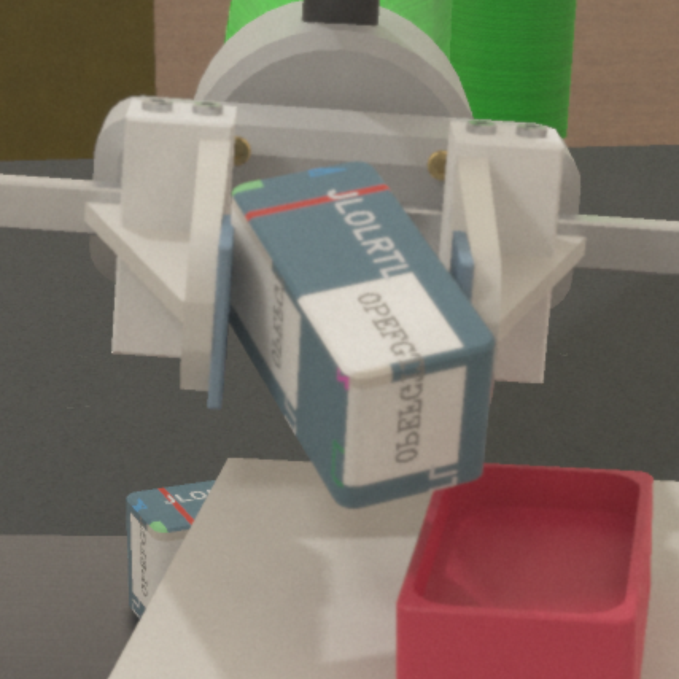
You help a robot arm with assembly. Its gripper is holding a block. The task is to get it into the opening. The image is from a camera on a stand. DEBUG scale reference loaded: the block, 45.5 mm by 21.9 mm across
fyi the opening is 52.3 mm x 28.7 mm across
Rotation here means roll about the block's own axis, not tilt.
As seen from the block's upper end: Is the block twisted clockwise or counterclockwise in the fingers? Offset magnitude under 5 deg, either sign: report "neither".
counterclockwise

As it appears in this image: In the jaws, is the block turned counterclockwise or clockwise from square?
counterclockwise

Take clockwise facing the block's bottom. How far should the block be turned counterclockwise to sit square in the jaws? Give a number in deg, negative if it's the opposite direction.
23

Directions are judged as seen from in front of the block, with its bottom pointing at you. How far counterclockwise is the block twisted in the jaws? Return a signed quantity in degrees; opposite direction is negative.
-23
